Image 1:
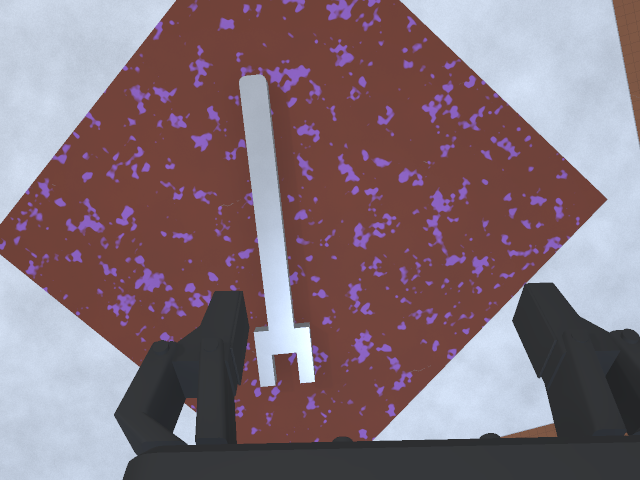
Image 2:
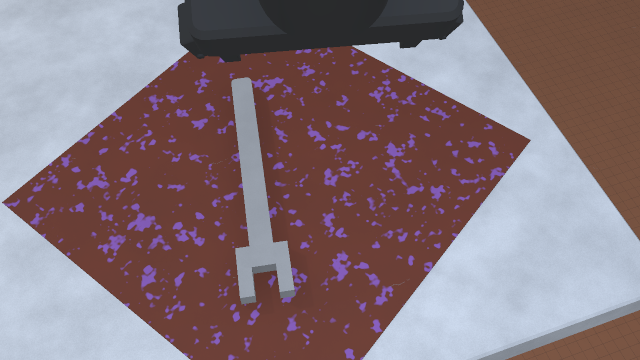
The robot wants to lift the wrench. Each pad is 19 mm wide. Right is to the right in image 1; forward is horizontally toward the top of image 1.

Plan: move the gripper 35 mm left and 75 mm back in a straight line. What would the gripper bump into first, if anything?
Nothing
